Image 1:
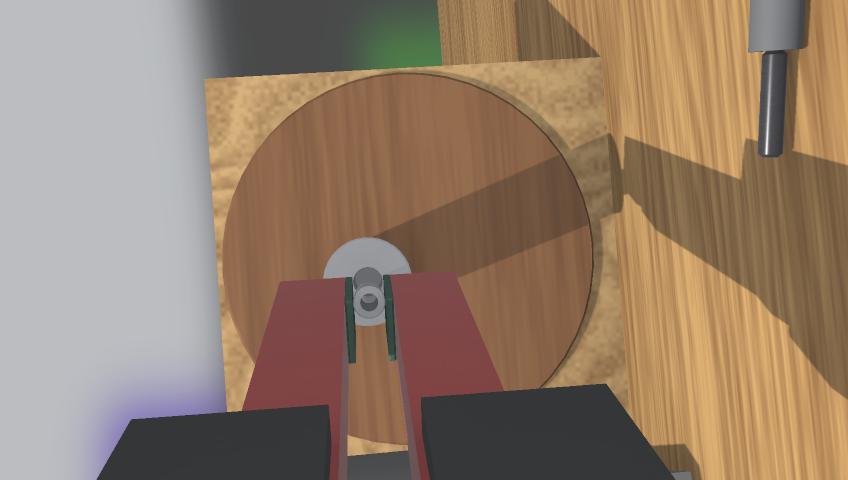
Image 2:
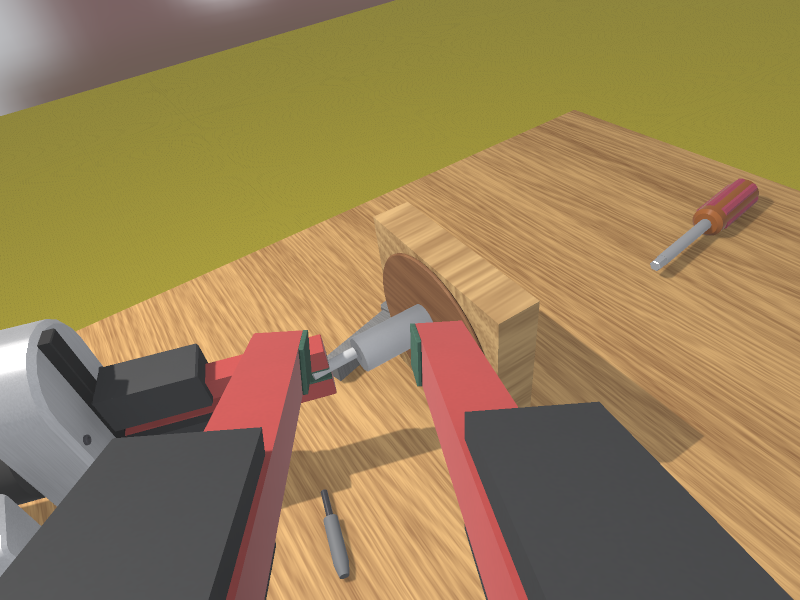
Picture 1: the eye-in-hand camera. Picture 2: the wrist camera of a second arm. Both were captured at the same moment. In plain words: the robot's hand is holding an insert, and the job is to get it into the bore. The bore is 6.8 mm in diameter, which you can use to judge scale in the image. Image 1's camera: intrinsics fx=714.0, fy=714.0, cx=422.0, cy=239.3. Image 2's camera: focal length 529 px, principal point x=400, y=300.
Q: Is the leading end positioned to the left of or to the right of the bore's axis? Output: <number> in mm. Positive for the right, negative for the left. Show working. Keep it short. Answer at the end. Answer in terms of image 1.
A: Leading end at x=368, y=295, bore at x=367, y=281
Gap along the axis ≈ 1.0 mm
Pushed straight in, it lands at x=368, y=295
Its miss has a component of 1.0 px to the right
Scale that way ≈ 4.31 px/mm
Offset = 1.0 / 4.31 = 0.2 mm
Final answer: 0.2

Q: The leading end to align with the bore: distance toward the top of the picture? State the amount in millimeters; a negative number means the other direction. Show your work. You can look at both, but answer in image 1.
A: Leading end at x=368, y=295, bore at x=367, y=281
Gap along the axis ≈ 1.0 mm
Pushed straight in, it lands at x=368, y=295
Its miss has a component of 13.8 px toward the bottom of the picture
Scale that way ≈ 4.3 px/mm
Offset = 13.8 / 4.3 = 3.2 mm
Final answer: 3.2
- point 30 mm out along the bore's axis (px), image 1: x=367, y=286
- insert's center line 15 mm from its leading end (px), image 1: x=369, y=299
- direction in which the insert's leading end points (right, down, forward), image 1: [-0.08, 0.03, 1.00]
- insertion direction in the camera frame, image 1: [-0.07, 0.03, 1.00]
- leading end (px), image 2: x=354, y=352
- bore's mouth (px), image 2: x=359, y=355
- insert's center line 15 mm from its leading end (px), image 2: x=330, y=365
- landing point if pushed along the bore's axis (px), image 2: x=356, y=351

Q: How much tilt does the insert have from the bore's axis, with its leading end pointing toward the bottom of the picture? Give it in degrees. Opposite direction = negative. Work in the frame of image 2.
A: 0
